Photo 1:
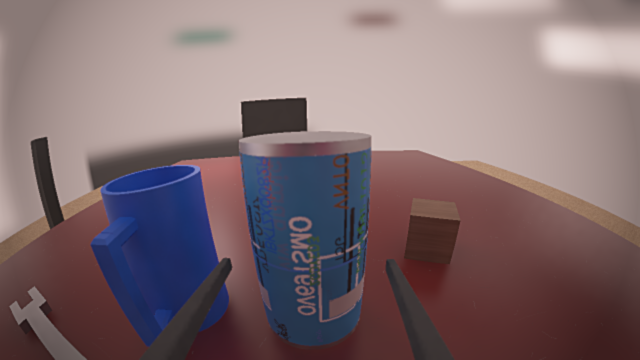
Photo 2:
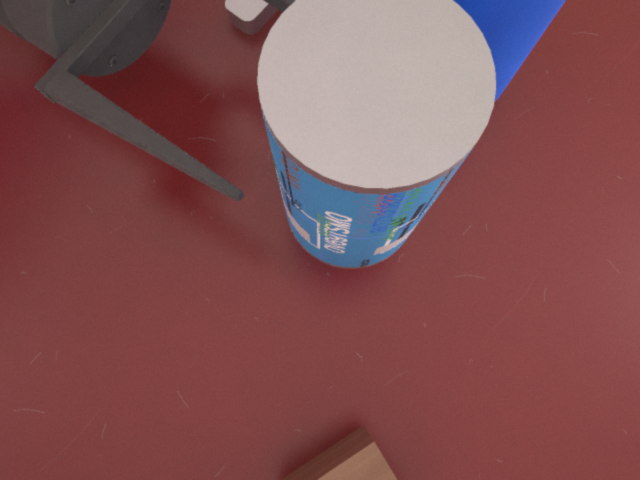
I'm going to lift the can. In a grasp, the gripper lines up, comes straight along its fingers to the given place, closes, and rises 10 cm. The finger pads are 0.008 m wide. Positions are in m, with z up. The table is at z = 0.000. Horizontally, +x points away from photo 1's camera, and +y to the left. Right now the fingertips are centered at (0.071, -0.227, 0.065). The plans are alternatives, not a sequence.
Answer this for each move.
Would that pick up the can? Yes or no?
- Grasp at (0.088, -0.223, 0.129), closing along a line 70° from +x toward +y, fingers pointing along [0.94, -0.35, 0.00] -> No
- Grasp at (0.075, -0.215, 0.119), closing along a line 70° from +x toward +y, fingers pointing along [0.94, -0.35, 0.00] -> No
